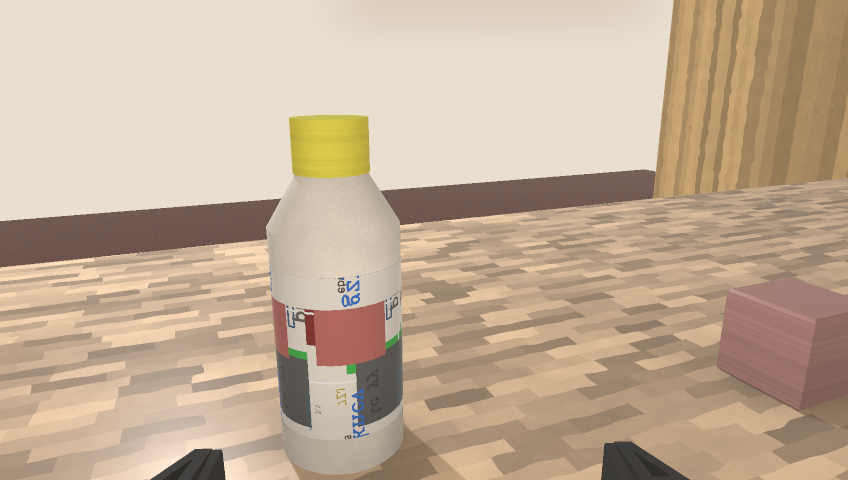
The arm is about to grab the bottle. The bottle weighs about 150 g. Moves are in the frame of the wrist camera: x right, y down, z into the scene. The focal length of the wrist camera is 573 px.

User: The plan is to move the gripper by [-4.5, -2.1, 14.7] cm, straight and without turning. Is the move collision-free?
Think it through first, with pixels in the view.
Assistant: Path of the gripper's tip: [414, 470] to [328, 306]
Height above the table: 5.6 cm to 3.7 cm
After 14.9 cm, the body of the gripper hits the bottle at [333, 397].
Answer: No.

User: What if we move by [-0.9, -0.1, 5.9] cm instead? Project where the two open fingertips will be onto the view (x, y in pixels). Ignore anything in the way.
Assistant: [259, 398] and [520, 394]

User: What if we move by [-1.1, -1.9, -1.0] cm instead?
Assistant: [159, 403] and [566, 397]

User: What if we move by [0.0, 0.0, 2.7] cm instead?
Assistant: [259, 434] and [571, 428]

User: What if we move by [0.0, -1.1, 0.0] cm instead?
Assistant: [225, 426] and [601, 420]

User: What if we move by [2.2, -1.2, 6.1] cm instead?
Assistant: [353, 363] and [609, 359]

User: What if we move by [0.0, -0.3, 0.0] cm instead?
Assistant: [225, 460] and [601, 453]

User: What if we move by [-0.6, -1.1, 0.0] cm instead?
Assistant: [198, 427] and [574, 421]
